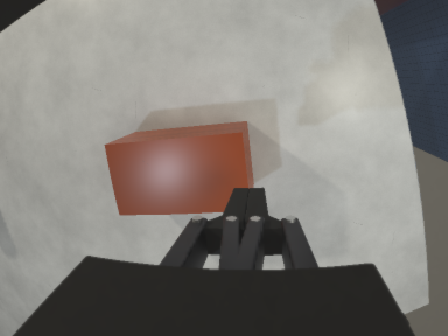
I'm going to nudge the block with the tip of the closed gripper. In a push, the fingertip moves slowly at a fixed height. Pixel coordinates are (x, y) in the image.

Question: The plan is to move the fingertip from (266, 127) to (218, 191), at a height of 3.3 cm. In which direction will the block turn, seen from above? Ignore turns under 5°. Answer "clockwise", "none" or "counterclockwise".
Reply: clockwise
